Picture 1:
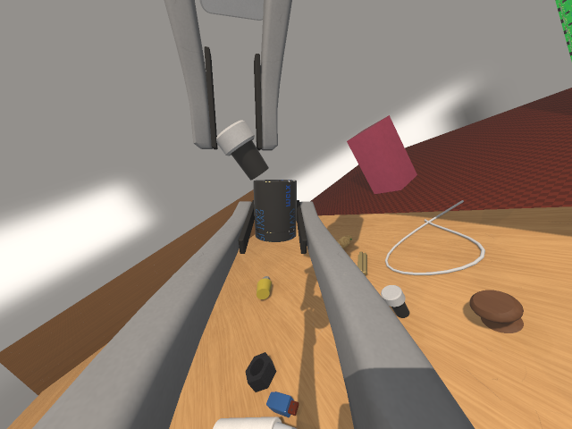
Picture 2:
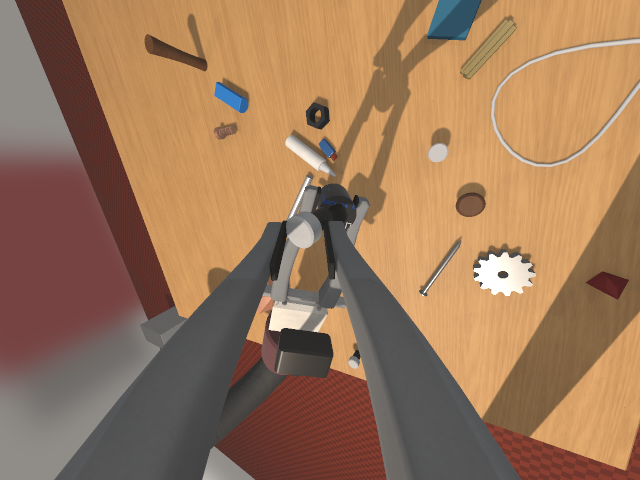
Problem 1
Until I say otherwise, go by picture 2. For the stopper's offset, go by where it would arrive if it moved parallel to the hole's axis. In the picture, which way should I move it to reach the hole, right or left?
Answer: right
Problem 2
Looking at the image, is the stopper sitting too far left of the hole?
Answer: Yes
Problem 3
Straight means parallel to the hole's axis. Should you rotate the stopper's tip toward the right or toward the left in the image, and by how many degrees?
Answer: Toward the left, 32.8°
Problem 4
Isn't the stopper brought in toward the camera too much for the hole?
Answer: Yes
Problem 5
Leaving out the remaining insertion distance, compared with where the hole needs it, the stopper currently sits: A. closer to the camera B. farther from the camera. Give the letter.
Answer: A
